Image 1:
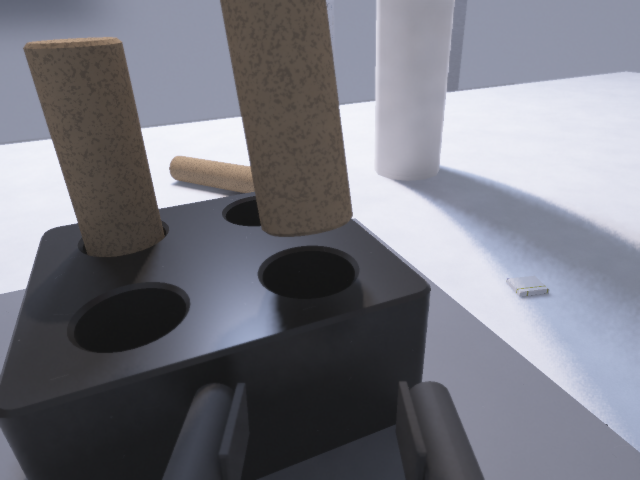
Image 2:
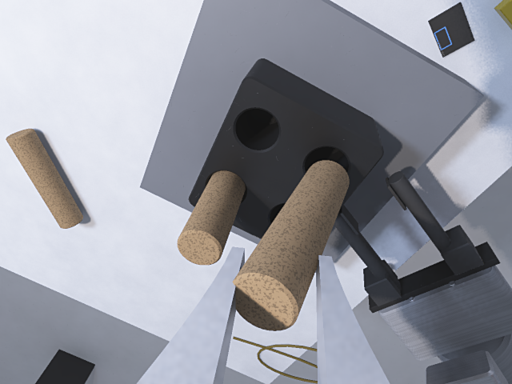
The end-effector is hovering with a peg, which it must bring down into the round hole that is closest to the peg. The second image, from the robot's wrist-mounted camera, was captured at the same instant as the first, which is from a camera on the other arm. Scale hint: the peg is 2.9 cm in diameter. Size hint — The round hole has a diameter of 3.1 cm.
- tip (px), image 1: (308, 224)
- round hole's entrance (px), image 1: (308, 269)
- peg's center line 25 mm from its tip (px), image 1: (295, 144)
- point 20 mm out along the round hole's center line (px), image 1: (305, 214)
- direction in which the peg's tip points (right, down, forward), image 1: [0.14, 0.95, 0.26]
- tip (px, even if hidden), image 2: (327, 179)
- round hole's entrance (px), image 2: (326, 167)
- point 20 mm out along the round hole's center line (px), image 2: (326, 181)
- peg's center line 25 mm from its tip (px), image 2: (319, 196)
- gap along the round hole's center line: 17 mm
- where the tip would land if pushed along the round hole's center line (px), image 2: (327, 167)
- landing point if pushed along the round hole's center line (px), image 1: (310, 270)
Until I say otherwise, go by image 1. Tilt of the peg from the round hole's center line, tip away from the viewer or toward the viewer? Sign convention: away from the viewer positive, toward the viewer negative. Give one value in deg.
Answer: -12
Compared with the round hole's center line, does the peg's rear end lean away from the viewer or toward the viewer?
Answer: away
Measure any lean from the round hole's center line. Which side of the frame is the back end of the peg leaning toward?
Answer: Left
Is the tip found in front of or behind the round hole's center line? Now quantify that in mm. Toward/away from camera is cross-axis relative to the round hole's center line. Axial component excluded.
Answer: 1 mm in front
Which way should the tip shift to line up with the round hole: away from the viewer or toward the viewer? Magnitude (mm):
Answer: 1 mm away
